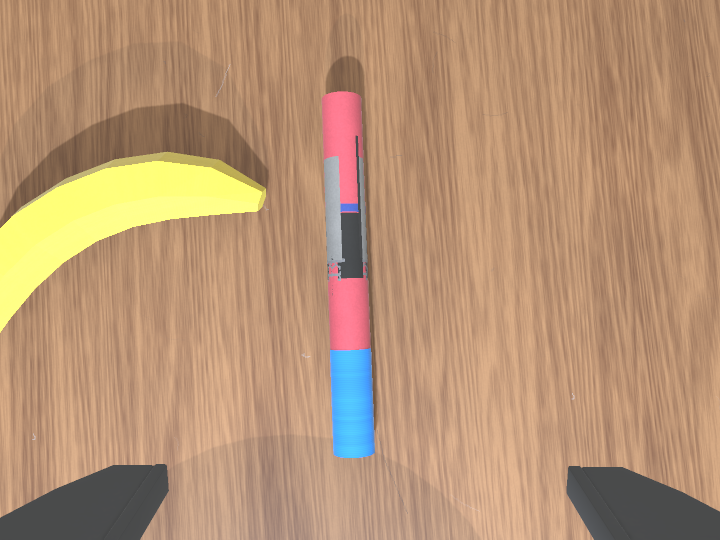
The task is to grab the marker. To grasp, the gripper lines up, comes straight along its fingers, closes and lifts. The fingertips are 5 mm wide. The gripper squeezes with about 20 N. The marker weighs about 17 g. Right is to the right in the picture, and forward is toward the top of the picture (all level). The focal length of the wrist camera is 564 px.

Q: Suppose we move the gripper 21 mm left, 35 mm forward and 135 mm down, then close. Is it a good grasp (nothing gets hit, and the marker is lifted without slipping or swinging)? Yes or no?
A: Yes

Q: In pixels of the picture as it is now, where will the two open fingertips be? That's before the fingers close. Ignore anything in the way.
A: (236, 284) and (392, 284)
